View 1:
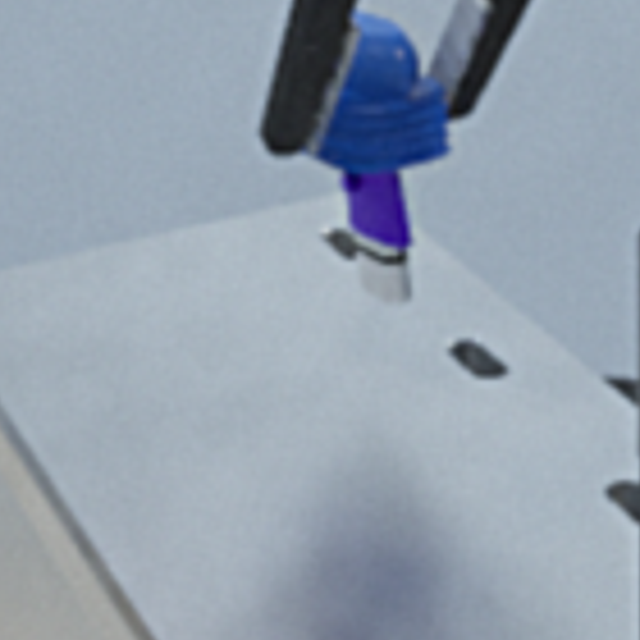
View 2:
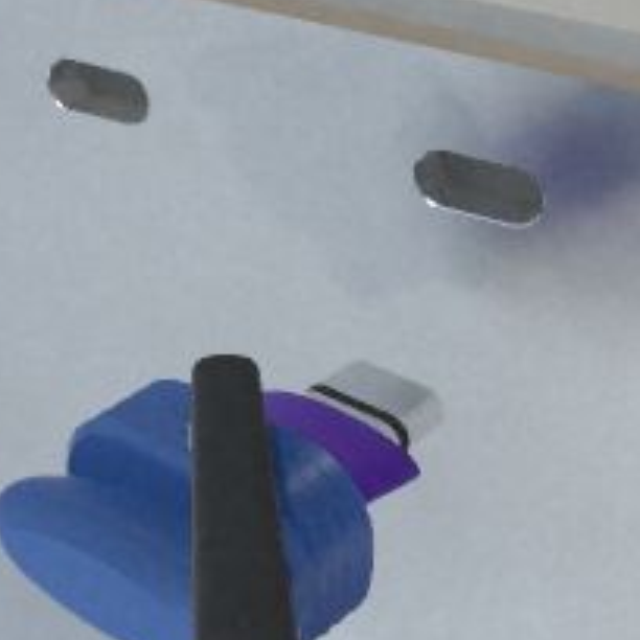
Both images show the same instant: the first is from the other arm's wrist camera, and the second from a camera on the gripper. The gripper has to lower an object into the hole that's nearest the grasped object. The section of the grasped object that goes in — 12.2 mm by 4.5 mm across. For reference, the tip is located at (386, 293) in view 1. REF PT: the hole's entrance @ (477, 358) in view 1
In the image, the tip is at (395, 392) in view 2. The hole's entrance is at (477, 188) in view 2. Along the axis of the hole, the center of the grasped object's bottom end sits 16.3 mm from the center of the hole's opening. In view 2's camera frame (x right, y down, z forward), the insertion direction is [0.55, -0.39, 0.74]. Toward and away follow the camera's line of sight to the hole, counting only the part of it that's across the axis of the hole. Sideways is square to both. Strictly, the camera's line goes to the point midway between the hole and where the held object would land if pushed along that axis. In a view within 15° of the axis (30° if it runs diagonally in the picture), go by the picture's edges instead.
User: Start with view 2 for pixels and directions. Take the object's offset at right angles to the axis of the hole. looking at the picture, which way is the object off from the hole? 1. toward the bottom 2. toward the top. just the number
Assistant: 1
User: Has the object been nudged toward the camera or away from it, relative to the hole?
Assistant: Away from it
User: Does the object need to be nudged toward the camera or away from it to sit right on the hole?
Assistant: Toward it
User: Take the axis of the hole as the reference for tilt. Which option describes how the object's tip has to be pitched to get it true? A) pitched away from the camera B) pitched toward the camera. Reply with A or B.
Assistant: A
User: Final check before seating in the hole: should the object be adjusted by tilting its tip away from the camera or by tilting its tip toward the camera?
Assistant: It should be adjusted by tilting its tip 5.8° away from the camera.
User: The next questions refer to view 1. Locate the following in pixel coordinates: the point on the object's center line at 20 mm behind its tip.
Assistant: (372, 168)
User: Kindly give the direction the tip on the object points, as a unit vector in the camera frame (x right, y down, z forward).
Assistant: [0.06, 0.94, 0.33]
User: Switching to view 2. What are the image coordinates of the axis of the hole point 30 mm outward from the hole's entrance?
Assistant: (339, 308)
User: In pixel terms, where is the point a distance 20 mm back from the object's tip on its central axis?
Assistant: (268, 480)
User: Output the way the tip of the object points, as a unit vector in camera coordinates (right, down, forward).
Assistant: [0.67, -0.35, 0.65]
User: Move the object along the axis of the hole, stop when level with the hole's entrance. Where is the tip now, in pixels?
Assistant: (463, 324)
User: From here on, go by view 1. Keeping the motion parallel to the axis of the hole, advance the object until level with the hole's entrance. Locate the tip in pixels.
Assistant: (388, 384)
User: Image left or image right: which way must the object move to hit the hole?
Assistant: Image right
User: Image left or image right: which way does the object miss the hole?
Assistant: Image left
